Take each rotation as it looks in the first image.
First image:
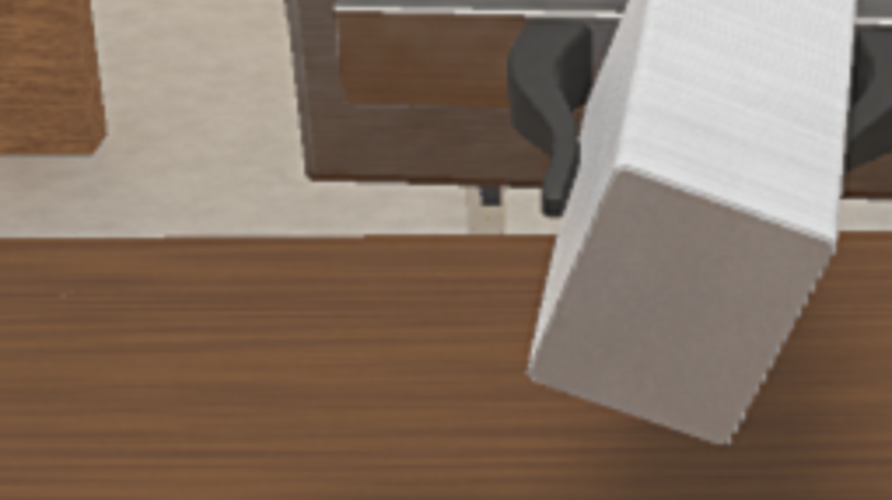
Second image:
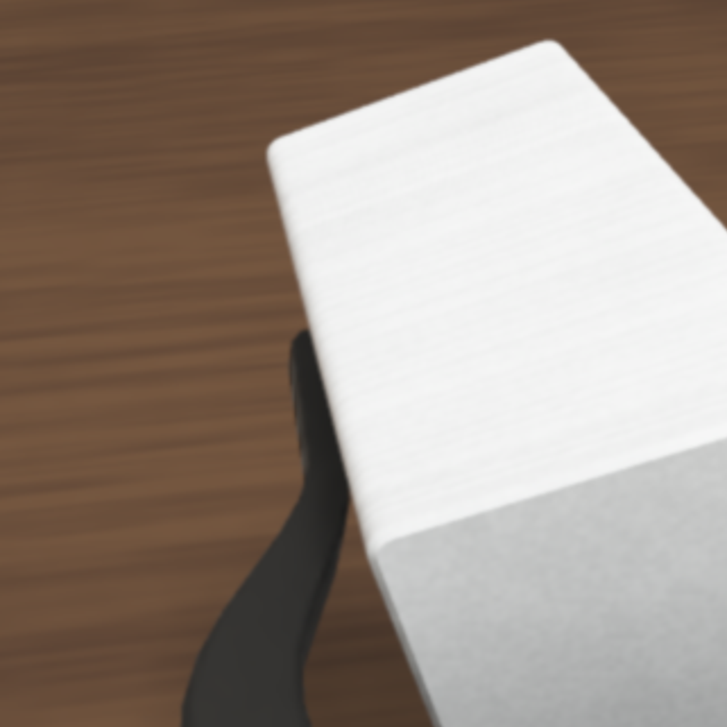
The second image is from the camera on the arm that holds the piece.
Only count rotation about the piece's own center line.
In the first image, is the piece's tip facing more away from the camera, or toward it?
toward
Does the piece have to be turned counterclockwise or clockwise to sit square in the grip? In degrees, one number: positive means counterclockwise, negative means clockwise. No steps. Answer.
+22
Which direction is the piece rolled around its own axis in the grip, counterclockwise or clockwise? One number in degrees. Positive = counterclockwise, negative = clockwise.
-22
